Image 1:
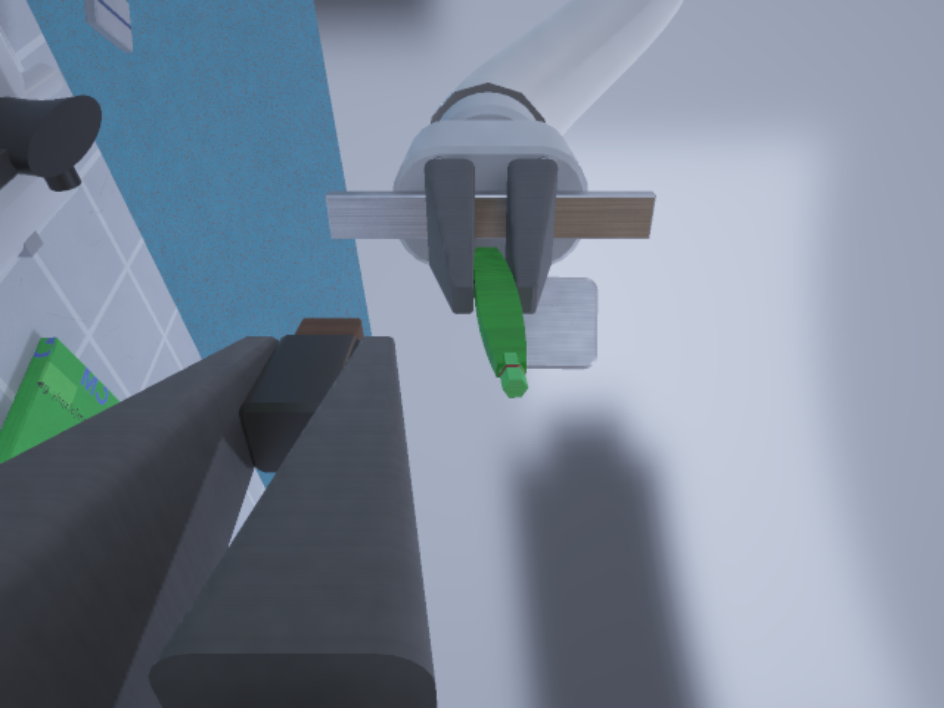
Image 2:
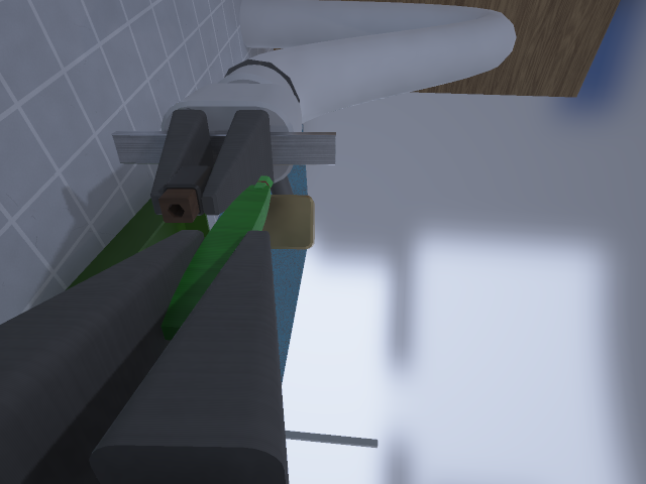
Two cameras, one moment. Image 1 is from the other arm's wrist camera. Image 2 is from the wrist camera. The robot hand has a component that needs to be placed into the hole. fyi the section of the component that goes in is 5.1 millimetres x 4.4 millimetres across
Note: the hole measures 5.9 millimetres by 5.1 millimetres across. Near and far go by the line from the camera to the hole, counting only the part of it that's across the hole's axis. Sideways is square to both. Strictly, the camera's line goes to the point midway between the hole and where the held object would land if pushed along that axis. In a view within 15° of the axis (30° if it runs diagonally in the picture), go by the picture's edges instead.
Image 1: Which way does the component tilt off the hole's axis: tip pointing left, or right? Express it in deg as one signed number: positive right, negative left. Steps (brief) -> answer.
Tip at (515, 388)
50 mm back along its center line: (491, 277)
If it were straight, that would be at (505, 278)
The difference has a component of 14.5 px left
At about 3.81 px/mm, that's 14.5 / 3.81 = 3.8 mm
Its back end leans asin(3.8 / 50) = 4° that way, so its tip points right
Final answer: 4
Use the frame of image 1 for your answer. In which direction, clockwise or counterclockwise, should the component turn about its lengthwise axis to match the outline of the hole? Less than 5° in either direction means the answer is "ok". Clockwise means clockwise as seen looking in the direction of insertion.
ok
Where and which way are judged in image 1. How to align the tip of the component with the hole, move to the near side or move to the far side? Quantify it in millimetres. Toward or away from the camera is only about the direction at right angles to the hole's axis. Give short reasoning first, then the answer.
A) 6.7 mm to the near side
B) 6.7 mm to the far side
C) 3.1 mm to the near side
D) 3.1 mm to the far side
Image 1: tip at (515, 388), hole at (335, 341)
Image 2: tip at (265, 182), hole at (176, 210)
Let g be the gap along the axis, d the offset away from image 1's camera, and s the offset to the right in image 1
s ≈ 33.4 mm
In image 1 it looks 4.3 mm out along the axis: 0.55 g - 0.8 d + 0.24 s = 4.3
In image 2 it looks 16.2 mm across the axis (right is positive): -0.77 d + 0.64 s = 16.2
Solving: g = 3.0 mm, d = 6.7 mm
Final answer: A
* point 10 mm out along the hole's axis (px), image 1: (346, 314)
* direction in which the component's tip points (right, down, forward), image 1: [0.08, 0.53, -0.85]
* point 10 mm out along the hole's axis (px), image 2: (165, 225)
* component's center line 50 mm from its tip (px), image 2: (211, 277)
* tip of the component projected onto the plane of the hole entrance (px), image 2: (266, 179)
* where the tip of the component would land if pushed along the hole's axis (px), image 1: (516, 396)
